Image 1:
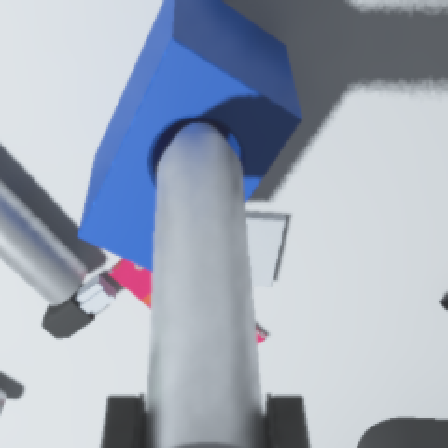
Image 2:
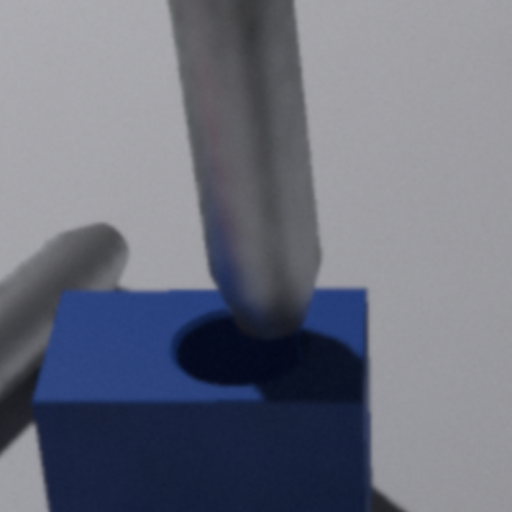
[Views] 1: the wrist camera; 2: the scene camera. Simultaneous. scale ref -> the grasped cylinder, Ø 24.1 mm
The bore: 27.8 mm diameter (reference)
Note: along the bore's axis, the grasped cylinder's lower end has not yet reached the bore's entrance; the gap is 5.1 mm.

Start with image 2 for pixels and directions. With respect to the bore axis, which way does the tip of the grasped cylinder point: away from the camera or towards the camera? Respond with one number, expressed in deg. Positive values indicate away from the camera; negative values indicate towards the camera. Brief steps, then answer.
If it were straight, the grasped cylinder would be seen about 56° from end-on
It's seen about 54° from end-on
Its back end leans 56 - 54 = 2° towards the camera, so its tip points away from the camera
=> 2

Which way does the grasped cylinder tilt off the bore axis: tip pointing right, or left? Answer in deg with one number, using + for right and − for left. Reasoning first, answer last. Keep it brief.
Tip at [272, 317]
50 mm back along its center line: [246, 116]
If it were straight, that would be at [259, 110]
The difference has a component of 14.1 px left
At about 5.0 px/mm, that's 14.1 / 5.0 = 2.8 mm
Its back end leans asin(2.8 / 50) = 3° that way, so its tip points right
=> 3

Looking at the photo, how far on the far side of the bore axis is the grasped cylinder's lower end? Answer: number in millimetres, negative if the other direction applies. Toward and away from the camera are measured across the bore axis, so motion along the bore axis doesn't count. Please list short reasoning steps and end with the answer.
Image 2: tip at [272, 317], bore at [239, 345]
Image 1: tip at [199, 148], bore at [196, 165]
Let g be the gap along the axis, d the offset away from image 2's camera, and s the offset to the right in image 2
s ≈ 7.5 mm
In image 2 it looks 5.6 mm out along the axis: 0.82 g + 0.57 d - 0.01 s = 5.6
In image 1 it looks 0.7 mm across the axis (right is positive): -0.92 d + 0.39 s = 0.7
Solving: g = 5.2 mm, d = 2.4 mm
=> 2.4

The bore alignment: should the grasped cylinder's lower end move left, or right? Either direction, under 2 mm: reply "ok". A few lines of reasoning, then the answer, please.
Tip at [272, 317], bore at [239, 345]
Gap along the axis ≈ 5.1 mm
Pushed straight in, it lands at [273, 337]
Its miss has a component of 34.4 px right
Scale that way ≈ 4.61 px/mm
Offset = 34.4 / 4.61 = 7.5 mm
=> left
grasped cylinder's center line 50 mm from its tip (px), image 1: [201, 259]
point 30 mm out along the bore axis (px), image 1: [196, 219]
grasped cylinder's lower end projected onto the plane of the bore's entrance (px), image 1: [199, 140]

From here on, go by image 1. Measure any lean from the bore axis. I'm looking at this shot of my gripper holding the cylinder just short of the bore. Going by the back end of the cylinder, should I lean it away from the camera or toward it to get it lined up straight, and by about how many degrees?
Toward the camera, 4°
